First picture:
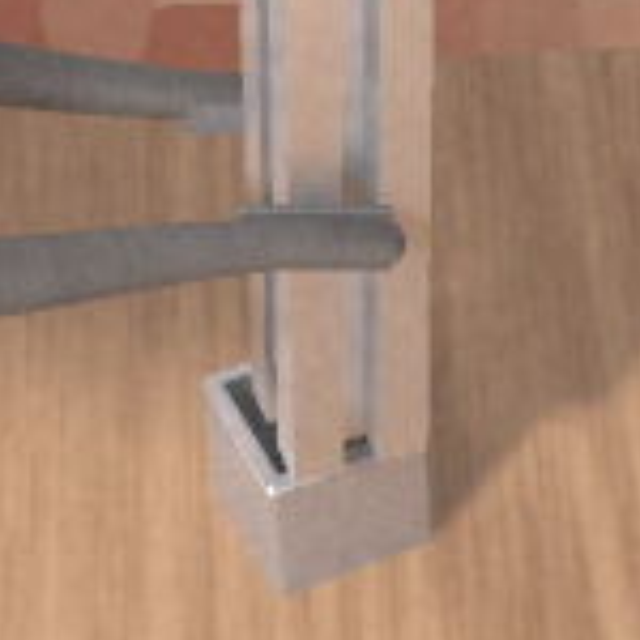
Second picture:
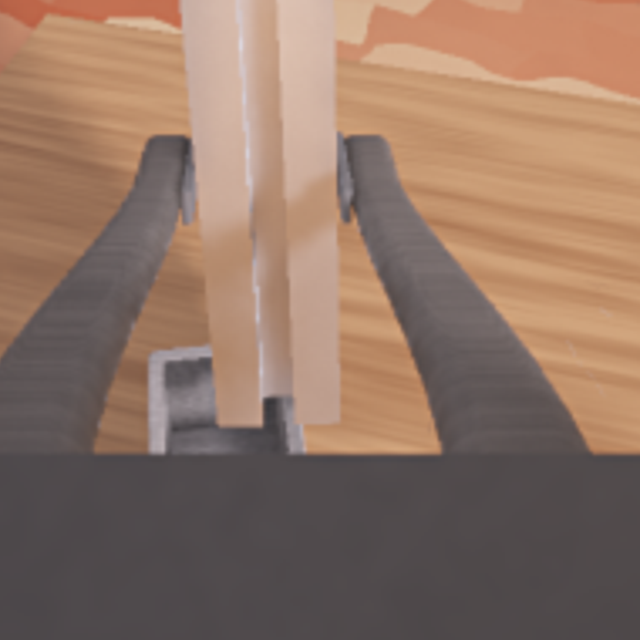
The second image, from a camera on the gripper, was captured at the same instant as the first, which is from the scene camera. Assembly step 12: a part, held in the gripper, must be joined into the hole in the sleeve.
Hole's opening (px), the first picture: (314, 405)
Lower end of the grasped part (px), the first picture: (339, 418)
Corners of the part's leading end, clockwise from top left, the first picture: (251, 388), (382, 357), (427, 449), (293, 482)
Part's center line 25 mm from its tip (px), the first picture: (337, 291)
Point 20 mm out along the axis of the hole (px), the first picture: (307, 309)
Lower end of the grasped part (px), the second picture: (278, 374)
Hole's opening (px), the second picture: (223, 404)
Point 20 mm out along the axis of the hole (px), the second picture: (218, 326)
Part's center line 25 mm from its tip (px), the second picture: (273, 266)
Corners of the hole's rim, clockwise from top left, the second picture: (162, 361), (275, 349), (289, 451), (165, 465)
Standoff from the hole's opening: 6.5 mm
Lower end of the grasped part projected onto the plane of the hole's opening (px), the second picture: (279, 399)
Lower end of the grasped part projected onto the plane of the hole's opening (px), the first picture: (341, 449)

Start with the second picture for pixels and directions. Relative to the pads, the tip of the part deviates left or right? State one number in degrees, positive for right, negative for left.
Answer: 2

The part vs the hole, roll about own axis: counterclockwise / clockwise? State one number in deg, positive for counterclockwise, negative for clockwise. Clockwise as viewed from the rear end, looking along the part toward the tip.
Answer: -6

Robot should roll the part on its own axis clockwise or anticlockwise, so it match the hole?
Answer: anticlockwise

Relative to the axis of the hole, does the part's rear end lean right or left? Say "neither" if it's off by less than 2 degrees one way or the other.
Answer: neither

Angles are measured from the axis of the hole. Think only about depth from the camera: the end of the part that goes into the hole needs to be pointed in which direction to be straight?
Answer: Away from the camera

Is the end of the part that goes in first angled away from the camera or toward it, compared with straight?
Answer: toward

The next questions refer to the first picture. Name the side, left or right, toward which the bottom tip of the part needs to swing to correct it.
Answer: right

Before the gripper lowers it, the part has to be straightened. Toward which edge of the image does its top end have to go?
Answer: Left
